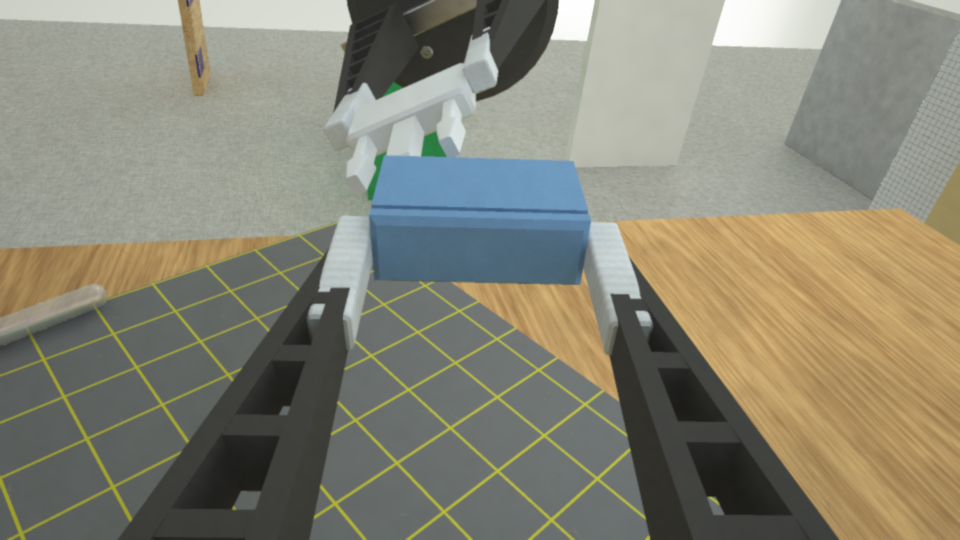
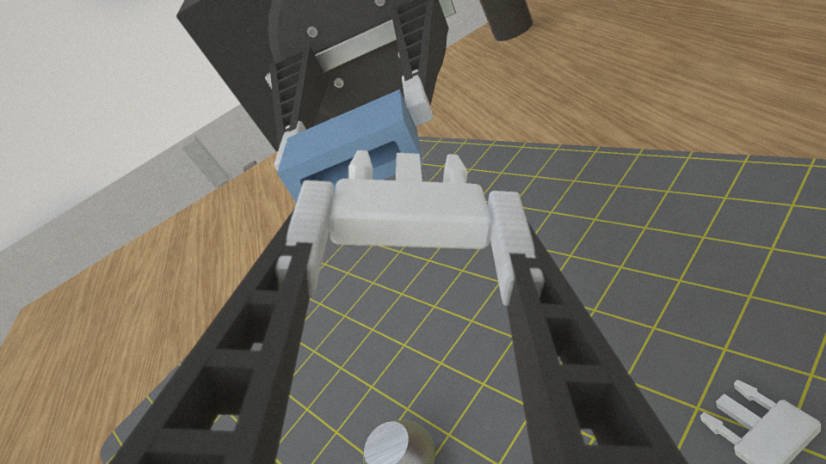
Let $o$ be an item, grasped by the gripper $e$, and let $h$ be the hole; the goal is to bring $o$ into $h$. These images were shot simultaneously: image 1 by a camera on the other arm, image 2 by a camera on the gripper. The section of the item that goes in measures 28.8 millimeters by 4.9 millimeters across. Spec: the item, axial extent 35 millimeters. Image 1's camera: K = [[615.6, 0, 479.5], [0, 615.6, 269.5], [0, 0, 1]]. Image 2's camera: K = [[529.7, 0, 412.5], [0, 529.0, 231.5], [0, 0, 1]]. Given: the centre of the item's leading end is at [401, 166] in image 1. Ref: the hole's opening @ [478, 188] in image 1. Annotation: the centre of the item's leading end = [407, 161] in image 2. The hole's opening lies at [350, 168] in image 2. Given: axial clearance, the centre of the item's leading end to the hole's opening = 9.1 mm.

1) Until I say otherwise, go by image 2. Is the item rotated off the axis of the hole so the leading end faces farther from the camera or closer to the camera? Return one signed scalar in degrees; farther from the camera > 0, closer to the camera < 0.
3
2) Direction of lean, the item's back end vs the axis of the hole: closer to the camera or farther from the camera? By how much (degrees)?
3° closer
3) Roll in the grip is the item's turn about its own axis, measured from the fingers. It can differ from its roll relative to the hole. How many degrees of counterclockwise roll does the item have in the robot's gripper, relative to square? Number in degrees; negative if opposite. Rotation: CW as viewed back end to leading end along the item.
0
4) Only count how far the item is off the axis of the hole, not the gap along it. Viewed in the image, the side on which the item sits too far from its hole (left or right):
Right
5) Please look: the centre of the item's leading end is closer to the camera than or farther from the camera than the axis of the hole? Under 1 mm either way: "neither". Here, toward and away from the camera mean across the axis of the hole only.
closer
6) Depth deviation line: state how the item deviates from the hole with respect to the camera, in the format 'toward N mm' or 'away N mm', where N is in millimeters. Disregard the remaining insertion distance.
toward 6.6 mm
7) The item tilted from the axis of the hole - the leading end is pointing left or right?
right
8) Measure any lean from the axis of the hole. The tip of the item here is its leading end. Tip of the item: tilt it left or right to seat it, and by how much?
Left by 2°
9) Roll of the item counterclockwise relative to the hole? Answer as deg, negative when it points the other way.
-26
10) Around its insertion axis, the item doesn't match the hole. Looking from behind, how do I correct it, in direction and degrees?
Counter-clockwise by 26°
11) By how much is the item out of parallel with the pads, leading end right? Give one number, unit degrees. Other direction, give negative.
-2
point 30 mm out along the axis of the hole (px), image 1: [476, 129]
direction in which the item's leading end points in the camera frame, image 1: [0.00, 0.64, -0.77]
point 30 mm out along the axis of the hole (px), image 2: [346, 230]
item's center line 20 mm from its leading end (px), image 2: [409, 198]
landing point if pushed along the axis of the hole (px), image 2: [405, 145]
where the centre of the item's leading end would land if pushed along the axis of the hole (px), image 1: [397, 186]
